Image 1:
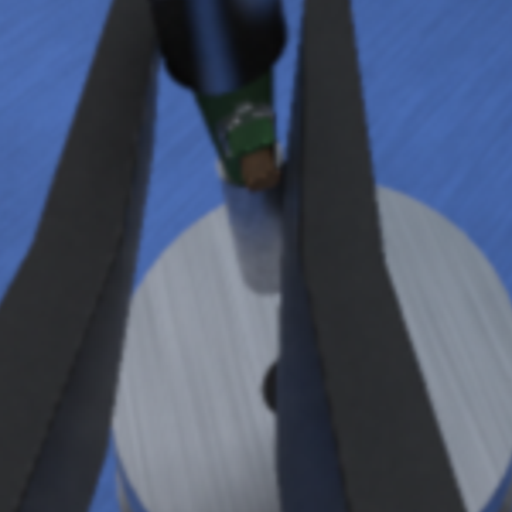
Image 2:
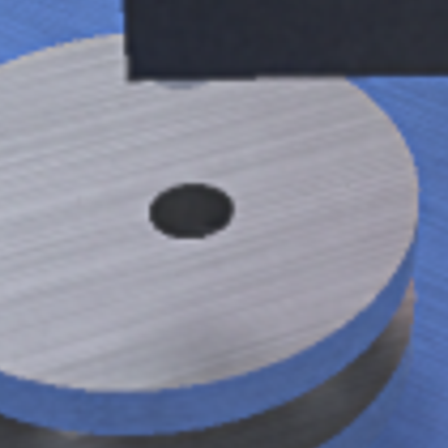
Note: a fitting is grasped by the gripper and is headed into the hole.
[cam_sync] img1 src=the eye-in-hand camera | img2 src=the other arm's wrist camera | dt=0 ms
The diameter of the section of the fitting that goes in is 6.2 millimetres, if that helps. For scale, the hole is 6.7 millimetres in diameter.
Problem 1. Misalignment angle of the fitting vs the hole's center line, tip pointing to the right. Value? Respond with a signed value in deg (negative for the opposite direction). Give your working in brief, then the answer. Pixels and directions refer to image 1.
Tip at (272, 267)
30 mm back along its center line: (221, 24)
If it were straight, that would be at (267, 20)
The difference has a component of 46.1 px to the left
At about 11.34 px/mm, that's 46.1 / 11.34 = 4.1 mm
Its back end leans asin(4.1 / 30) = 8° that way, so its tip points to the right
=> 8
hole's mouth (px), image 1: (294, 386)
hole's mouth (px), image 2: (191, 210)
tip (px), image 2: (182, 61)
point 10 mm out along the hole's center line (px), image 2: (188, 110)
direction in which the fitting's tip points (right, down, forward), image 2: [-0.06, 0.77, 0.63]
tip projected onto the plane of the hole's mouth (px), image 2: (188, 228)
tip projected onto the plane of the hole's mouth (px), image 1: (274, 383)
